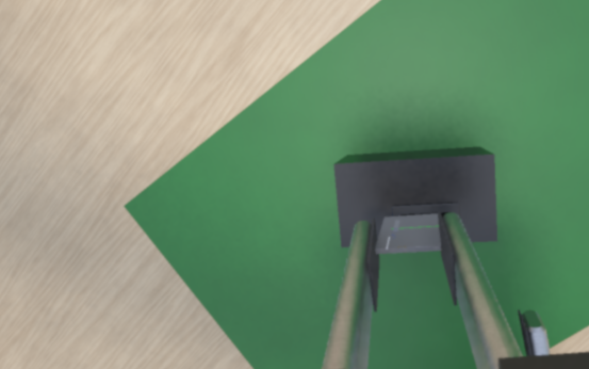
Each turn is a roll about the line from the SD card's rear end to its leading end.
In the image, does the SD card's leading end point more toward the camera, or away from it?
away
